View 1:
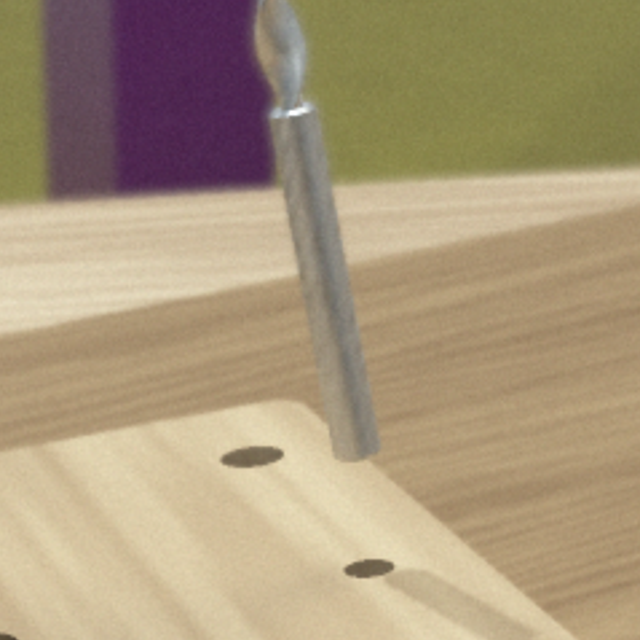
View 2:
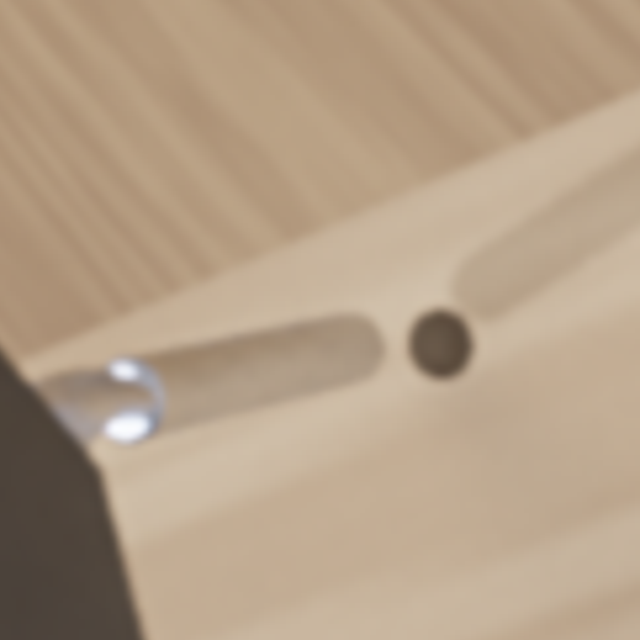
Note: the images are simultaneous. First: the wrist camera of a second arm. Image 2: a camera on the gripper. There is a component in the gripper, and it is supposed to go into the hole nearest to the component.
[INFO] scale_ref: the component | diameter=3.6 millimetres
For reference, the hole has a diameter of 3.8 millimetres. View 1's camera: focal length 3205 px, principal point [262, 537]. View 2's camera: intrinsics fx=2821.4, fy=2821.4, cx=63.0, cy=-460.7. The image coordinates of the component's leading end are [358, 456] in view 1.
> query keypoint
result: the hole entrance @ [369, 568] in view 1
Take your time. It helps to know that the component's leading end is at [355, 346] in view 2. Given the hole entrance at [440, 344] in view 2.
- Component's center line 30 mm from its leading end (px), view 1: [282, 55]
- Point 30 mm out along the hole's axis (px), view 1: [331, 173]
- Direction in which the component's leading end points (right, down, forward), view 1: [0.19, 0.95, 0.27]
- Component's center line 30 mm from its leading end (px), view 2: [83, 411]
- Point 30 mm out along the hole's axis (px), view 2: [237, 339]
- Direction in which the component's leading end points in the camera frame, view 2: [0.47, 0.16, 0.87]
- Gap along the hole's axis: 8.1 mm
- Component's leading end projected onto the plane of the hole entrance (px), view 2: [404, 347]
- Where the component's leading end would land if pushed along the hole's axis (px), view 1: [368, 559]

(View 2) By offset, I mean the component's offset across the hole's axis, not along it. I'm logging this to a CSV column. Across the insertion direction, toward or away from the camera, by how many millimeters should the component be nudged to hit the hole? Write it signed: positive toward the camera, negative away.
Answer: 2.0

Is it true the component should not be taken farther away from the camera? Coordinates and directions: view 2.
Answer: Yes

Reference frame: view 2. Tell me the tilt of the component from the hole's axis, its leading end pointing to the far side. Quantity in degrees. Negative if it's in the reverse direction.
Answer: -4

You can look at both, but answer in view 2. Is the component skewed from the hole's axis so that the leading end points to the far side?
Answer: No

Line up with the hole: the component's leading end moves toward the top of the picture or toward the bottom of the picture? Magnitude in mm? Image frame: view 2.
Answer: Up, 0.2 mm

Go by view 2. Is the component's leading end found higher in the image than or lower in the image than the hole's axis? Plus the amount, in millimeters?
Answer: Lower, 0.2 mm

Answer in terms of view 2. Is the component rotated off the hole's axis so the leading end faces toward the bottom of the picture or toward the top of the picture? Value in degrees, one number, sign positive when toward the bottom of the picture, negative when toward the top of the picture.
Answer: -6

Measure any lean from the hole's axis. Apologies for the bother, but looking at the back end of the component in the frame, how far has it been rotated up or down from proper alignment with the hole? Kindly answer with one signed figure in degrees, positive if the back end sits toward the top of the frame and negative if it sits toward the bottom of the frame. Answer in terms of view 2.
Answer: -6°

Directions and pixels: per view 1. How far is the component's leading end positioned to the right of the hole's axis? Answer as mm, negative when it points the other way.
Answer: 0.0
